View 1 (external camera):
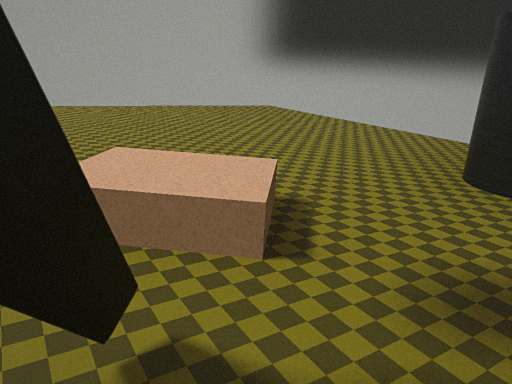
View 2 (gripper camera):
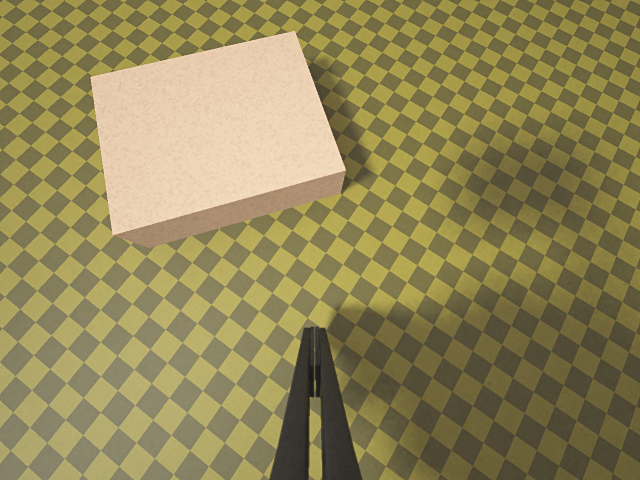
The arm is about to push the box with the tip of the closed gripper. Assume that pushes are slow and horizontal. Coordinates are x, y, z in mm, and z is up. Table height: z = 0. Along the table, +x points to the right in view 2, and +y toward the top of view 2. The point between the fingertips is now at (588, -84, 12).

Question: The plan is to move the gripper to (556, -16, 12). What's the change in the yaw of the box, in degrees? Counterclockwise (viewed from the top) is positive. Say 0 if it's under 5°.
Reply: 0

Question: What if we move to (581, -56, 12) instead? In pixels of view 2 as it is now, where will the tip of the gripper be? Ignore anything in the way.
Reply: (296, 264)

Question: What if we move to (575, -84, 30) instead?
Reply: (266, 349)
